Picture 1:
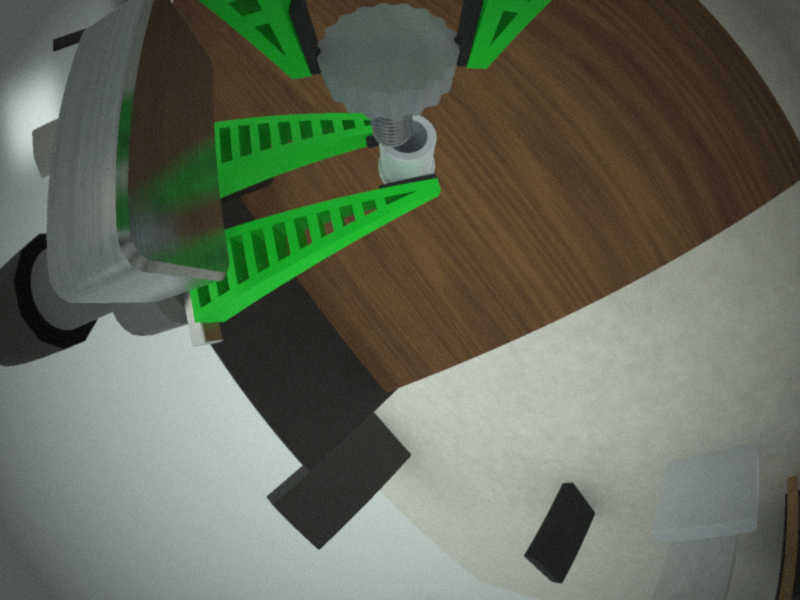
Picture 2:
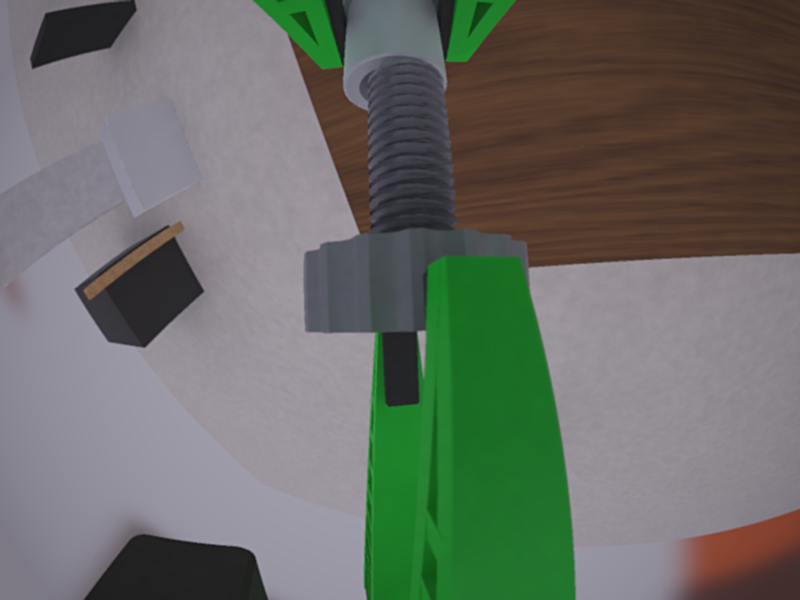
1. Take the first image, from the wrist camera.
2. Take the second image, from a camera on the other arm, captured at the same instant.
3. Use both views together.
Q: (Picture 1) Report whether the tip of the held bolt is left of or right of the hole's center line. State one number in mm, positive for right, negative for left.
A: -4.5

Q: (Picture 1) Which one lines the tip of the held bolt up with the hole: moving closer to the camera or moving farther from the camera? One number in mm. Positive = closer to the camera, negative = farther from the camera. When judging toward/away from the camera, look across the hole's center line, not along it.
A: 0.6

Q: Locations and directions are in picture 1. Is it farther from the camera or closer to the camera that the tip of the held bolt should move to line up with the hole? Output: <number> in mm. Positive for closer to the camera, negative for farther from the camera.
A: 0.6
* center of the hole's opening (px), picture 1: (407, 135)
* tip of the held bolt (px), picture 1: (392, 130)
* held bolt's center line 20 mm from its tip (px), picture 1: (390, 91)
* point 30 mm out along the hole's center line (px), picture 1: (409, 73)
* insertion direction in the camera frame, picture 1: [0.00, 0.03, 1.00]
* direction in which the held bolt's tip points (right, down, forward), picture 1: [0.00, 0.03, 1.00]
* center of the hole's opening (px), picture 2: (395, 88)
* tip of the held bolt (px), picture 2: (405, 81)
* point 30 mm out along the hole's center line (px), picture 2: (403, 257)
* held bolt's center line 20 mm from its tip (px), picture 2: (412, 194)
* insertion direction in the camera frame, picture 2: [-0.04, -1.00, 0.05]
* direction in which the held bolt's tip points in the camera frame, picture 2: [-0.04, -1.00, 0.05]
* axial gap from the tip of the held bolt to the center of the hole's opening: 2.1 mm
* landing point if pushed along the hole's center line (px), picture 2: (404, 72)
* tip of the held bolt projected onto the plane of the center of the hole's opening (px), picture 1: (392, 134)

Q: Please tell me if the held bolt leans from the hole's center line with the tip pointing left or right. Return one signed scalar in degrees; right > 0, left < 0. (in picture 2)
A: 0.0
